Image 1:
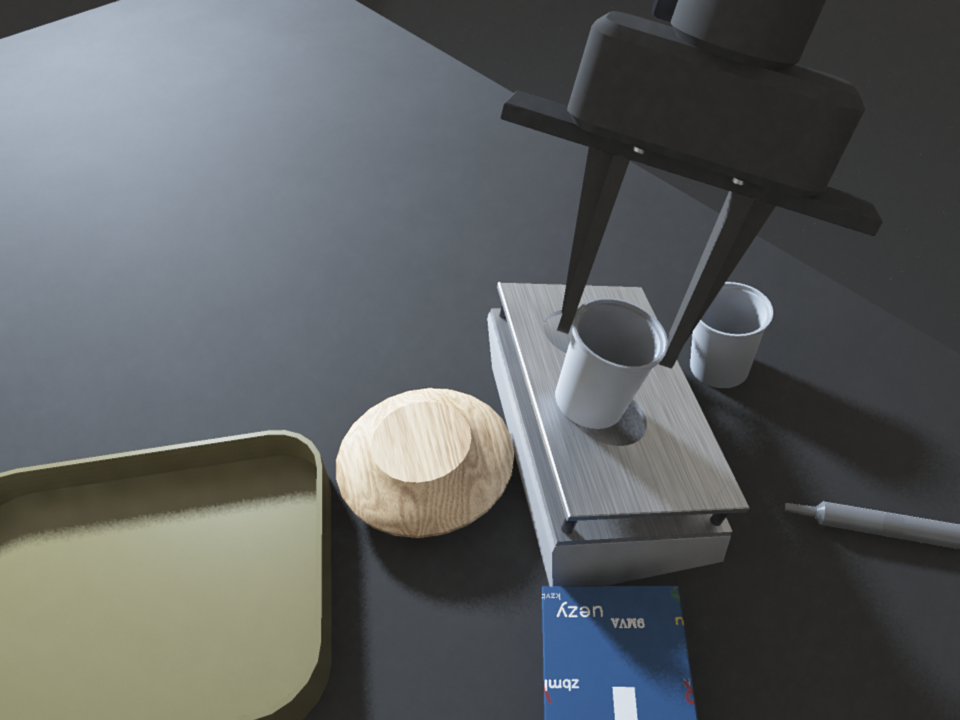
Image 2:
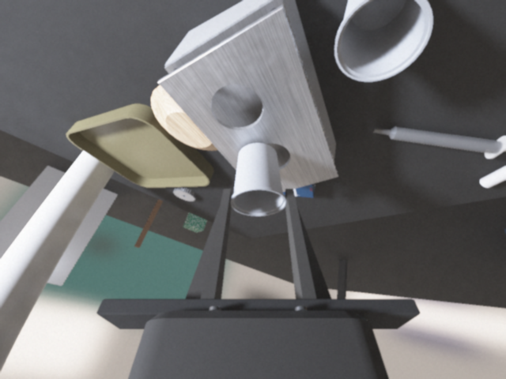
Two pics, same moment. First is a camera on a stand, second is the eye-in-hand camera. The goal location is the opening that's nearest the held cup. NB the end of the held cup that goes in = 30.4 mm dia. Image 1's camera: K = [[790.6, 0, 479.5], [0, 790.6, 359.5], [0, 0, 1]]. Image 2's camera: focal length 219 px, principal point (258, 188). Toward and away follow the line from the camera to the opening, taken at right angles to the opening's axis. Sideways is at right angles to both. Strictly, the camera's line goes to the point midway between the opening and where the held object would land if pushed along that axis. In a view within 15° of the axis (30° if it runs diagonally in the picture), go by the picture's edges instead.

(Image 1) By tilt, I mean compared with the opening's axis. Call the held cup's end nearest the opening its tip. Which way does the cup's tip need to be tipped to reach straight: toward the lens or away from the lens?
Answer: Toward the lens, by 3°.
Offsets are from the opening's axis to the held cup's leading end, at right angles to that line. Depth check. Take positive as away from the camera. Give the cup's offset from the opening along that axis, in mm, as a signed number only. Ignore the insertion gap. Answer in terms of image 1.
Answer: +2
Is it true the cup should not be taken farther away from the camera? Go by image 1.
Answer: Yes
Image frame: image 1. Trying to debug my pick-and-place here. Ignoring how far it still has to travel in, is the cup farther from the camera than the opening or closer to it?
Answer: Farther
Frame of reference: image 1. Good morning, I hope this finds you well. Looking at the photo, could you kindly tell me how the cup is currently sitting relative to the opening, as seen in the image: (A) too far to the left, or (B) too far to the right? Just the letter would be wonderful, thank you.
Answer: A
